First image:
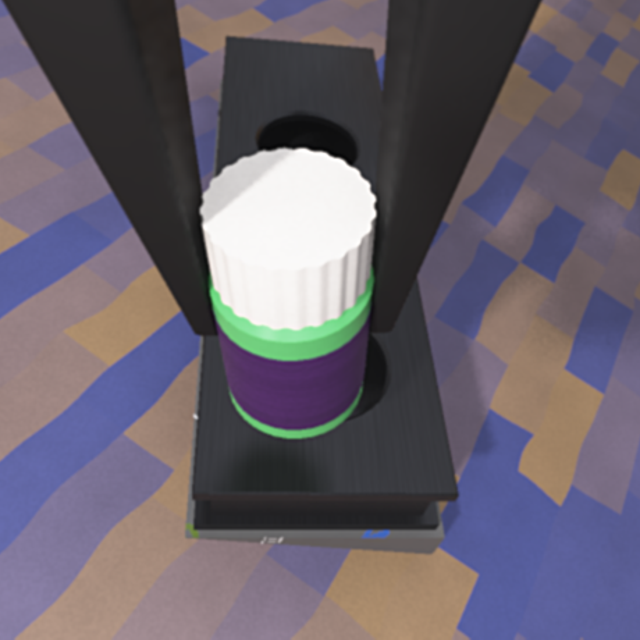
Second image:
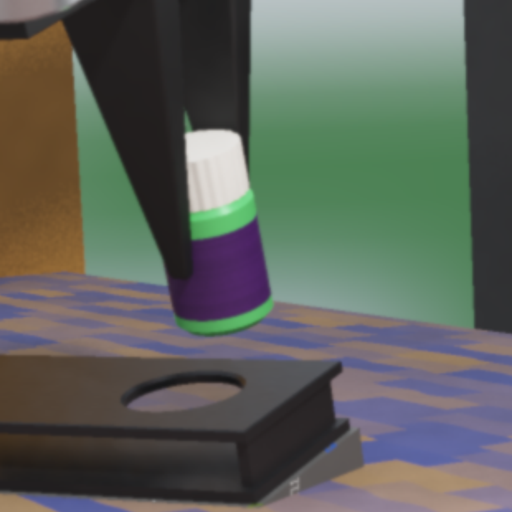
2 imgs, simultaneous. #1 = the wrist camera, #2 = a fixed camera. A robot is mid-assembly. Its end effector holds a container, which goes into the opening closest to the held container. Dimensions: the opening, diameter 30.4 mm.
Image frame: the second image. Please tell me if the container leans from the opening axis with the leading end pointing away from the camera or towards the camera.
Away
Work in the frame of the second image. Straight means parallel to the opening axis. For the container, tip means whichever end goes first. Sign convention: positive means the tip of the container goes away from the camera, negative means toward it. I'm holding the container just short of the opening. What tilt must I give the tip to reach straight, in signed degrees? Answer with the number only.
-6
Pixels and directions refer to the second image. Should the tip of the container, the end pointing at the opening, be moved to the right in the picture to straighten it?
No
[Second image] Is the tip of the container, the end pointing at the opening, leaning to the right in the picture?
Yes
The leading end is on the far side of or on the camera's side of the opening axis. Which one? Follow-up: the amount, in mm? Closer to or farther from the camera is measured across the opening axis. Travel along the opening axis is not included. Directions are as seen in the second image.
17.9 mm to the camera's side
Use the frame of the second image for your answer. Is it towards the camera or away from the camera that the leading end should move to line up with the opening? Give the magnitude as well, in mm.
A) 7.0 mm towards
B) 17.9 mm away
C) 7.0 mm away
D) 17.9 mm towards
B
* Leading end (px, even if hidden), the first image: (296, 383)
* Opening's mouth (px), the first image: (322, 360)
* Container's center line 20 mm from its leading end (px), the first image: (293, 316)
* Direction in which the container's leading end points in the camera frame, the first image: [0.01, 0.62, 0.79]
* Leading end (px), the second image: (225, 319)
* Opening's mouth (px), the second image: (183, 390)
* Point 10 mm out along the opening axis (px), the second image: (177, 352)
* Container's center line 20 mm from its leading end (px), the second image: (210, 242)
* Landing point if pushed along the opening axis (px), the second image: (237, 404)
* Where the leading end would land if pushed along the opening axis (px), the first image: (286, 440)
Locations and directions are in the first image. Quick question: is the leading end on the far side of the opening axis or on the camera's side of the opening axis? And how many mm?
21.6 mm to the camera's side
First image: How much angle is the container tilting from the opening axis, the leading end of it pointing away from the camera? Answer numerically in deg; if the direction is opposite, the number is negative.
2
